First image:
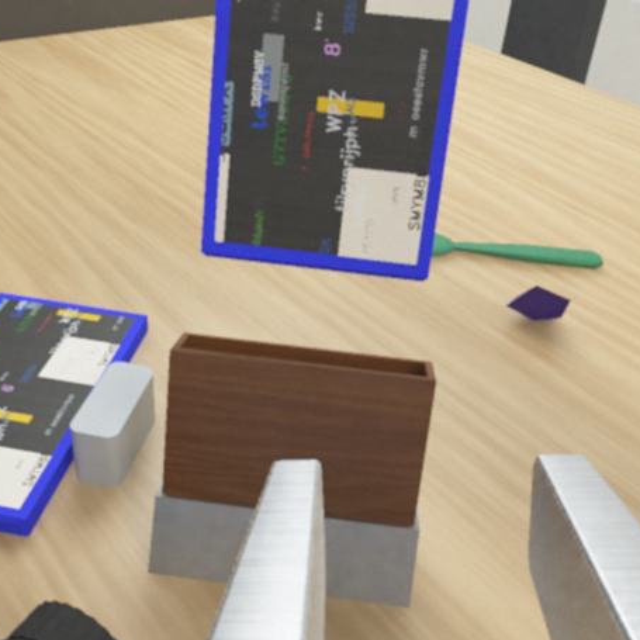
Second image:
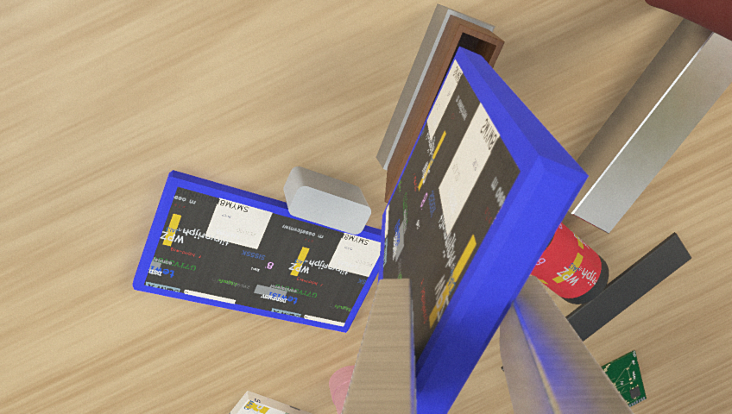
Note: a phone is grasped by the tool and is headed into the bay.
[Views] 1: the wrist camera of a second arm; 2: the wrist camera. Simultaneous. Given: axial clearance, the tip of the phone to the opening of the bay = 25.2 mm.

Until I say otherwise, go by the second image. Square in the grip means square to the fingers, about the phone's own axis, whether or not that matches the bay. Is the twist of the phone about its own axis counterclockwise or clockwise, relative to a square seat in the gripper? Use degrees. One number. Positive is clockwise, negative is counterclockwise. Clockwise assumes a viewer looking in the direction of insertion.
25.2
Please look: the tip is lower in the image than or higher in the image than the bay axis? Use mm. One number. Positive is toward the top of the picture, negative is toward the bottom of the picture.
2
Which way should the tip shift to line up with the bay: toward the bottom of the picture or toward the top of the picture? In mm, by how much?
Down, 2 mm
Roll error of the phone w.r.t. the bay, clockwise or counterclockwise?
Clockwise
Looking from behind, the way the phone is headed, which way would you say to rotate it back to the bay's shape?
Counterclockwise.
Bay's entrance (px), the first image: [304, 355]
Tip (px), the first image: [314, 267]
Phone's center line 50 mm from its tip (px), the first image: [332, 88]
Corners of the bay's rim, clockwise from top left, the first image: [189, 334], [425, 362], [428, 377], [179, 347]
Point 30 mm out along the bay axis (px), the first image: [314, 254]
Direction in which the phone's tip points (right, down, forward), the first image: [-0.09, 0.95, 0.31]
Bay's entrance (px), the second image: [441, 126]
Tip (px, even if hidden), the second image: [428, 139]
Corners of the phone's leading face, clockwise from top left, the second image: [461, 51], [475, 57], [400, 216], [387, 211]
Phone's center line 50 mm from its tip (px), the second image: [437, 189]
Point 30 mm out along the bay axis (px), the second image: [446, 148]
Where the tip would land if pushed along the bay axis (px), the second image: [426, 121]
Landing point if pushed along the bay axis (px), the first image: [305, 349]
